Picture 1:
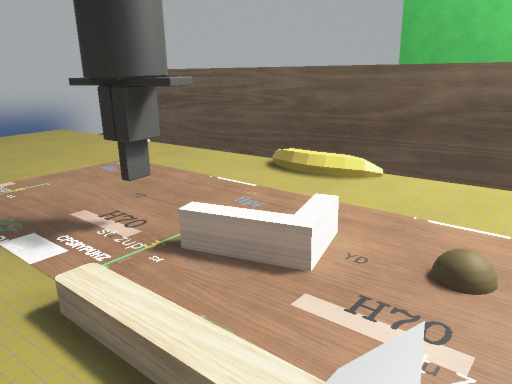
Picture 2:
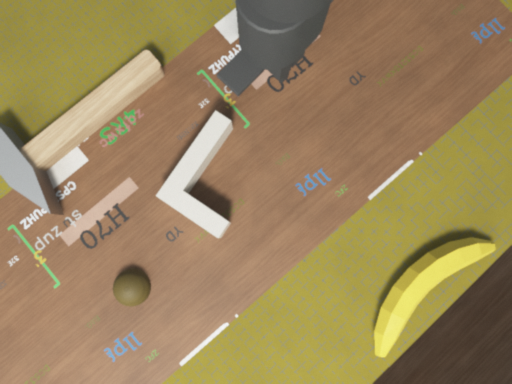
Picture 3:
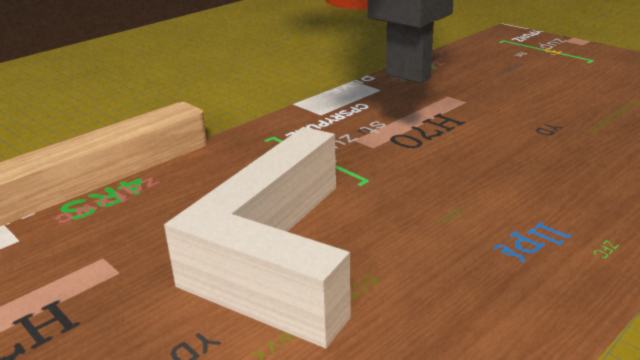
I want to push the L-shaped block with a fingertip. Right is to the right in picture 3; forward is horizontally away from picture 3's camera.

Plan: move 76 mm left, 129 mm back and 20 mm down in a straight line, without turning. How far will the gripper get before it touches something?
About 88 mm
